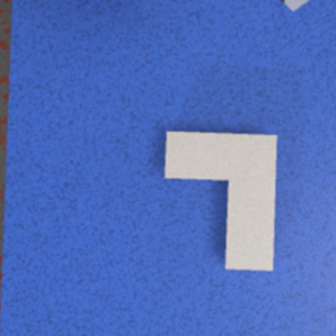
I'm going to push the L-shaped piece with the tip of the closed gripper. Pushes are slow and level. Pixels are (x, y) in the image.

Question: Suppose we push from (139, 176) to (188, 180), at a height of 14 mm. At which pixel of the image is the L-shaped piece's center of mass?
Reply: (233, 186)

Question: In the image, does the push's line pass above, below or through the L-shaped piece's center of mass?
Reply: Through it

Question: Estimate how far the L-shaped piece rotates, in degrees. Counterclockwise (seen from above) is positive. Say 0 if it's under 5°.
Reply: 0
